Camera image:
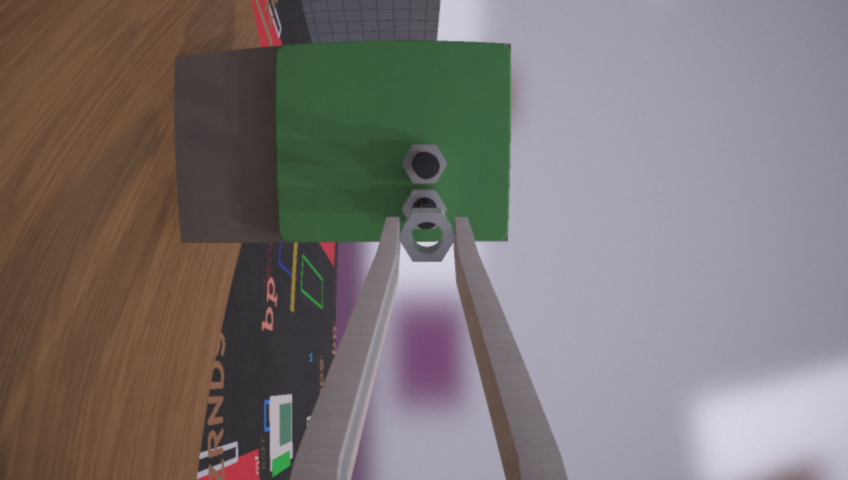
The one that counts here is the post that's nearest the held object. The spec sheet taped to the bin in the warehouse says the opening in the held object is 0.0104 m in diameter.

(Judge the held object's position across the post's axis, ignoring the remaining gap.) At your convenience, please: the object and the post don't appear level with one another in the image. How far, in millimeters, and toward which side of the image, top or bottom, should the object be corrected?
Toward the top, 2.0 mm
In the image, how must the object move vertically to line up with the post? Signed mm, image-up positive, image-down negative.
+2.0 mm
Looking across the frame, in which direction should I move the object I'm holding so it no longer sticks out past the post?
To the right.
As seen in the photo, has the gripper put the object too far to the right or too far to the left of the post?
It has put it too far to the left.
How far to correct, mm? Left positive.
-0.7 mm
